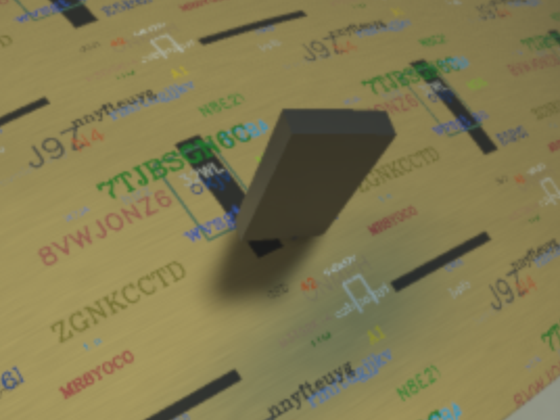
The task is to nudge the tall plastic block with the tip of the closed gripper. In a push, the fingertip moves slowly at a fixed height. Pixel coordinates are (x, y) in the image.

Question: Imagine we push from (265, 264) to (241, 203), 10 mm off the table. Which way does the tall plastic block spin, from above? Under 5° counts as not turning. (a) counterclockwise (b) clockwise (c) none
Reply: b
